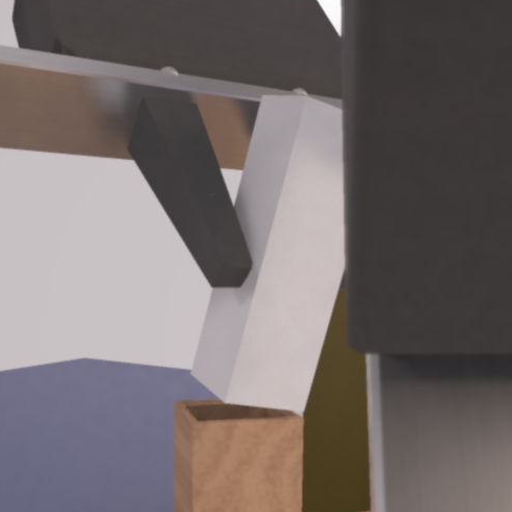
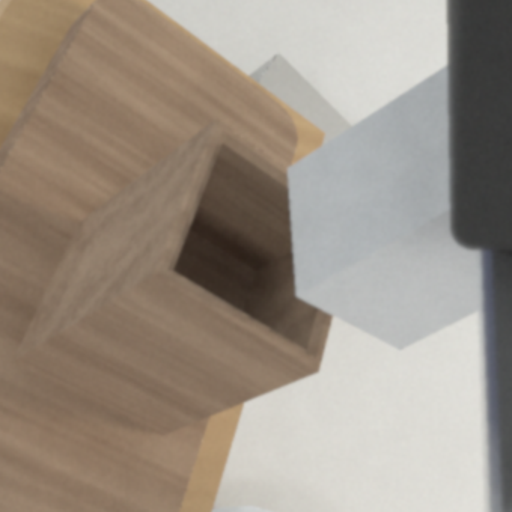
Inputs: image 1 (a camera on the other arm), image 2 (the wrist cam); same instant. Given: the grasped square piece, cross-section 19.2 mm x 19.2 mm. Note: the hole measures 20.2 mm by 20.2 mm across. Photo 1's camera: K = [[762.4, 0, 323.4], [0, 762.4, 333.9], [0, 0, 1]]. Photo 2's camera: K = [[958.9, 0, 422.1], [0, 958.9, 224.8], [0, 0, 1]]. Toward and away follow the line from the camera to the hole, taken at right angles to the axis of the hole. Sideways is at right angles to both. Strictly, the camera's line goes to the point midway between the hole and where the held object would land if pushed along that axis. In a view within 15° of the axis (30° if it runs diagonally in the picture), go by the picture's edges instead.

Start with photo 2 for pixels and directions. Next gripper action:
Swing the grasped square piece's back end 14 deg closer to the camera, pivoting on its tip. Roll it 12 deg clockwise, as seen from its back end. Move the grasped square piece 6 mm up in the image and 5 mm closer to the camera. Then slide it straight in.
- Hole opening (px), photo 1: (236,408)
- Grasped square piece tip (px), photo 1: (246,392)
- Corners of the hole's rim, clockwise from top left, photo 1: (184,401), (266,398), (291,415), (201,420)
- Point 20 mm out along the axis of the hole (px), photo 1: (236,322)
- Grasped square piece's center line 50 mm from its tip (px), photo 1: (306,169)
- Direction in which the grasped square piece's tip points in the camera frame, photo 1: [-0.27, 0.95, 0.14]
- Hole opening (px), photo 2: (268,242)
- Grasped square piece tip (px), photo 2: (344,260)
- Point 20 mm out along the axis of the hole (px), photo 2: (373,182)
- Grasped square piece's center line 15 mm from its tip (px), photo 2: (438,206)
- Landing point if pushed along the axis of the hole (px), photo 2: (318,273)
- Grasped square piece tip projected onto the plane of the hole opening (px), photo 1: (246,415)
